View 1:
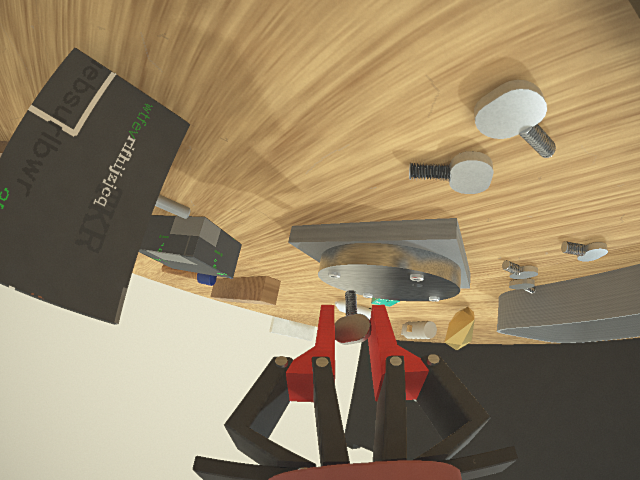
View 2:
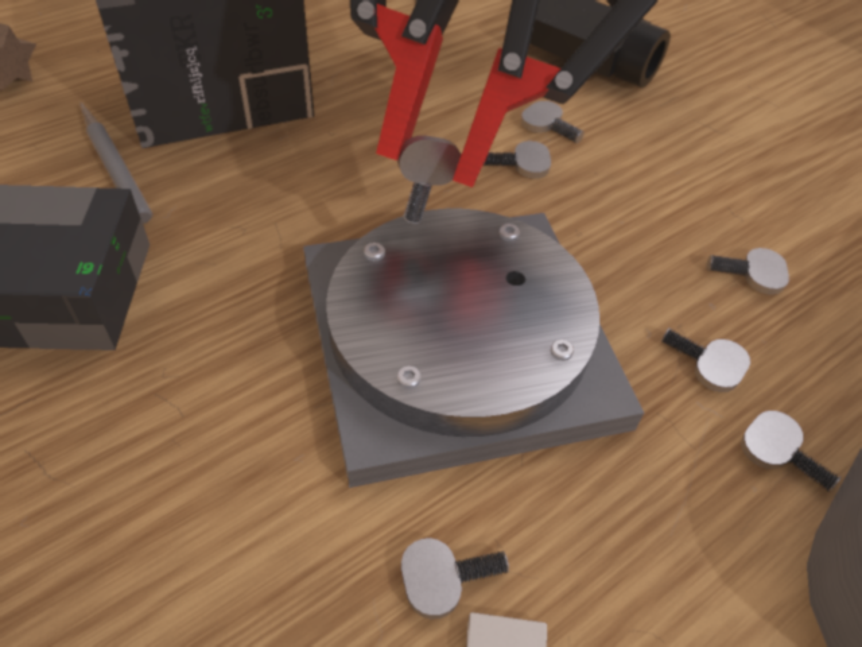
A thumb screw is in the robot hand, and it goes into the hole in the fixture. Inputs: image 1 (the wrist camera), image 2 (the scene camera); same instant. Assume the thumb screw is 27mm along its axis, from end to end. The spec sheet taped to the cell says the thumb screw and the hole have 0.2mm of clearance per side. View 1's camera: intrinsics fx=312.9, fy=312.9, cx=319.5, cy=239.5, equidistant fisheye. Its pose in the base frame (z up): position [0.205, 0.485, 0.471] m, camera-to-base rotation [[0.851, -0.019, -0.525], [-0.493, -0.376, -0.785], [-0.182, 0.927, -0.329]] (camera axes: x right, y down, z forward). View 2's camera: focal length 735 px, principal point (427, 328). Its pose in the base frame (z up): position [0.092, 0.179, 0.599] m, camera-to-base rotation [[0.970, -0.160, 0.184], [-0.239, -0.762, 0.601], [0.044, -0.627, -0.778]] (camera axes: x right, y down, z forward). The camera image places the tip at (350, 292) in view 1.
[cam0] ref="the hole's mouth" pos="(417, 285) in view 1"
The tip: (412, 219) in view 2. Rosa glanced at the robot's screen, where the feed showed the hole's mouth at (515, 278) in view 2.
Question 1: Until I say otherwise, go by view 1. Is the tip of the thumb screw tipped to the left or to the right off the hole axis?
Left
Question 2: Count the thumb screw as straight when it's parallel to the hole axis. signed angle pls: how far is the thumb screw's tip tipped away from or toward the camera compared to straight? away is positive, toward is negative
+18°
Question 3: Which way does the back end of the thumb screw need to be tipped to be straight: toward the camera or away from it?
The back end needs to be tipped away from the camera.
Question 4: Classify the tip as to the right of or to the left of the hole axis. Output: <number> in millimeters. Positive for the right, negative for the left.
-34.3
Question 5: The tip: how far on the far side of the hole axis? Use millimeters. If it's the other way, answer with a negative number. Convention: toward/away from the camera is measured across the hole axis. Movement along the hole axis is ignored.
-10.5
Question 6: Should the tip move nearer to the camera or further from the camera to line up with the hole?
Further
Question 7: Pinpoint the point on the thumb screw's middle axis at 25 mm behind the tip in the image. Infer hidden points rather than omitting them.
(352, 338)
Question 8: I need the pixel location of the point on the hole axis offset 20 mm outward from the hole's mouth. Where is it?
(413, 322)
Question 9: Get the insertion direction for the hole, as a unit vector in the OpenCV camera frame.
[0.18, -0.93, 0.33]
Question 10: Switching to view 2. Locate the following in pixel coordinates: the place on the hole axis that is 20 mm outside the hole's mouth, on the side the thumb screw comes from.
(525, 232)
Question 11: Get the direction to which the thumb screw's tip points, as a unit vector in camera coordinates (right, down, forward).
[-0.28, 0.79, 0.55]
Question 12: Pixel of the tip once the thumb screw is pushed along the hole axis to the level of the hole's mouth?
(411, 243)
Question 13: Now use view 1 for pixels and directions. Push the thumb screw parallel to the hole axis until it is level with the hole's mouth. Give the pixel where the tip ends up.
(354, 272)
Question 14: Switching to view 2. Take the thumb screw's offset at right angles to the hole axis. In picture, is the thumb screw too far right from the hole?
No
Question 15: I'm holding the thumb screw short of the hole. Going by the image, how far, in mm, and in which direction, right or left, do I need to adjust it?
34.4 mm, right
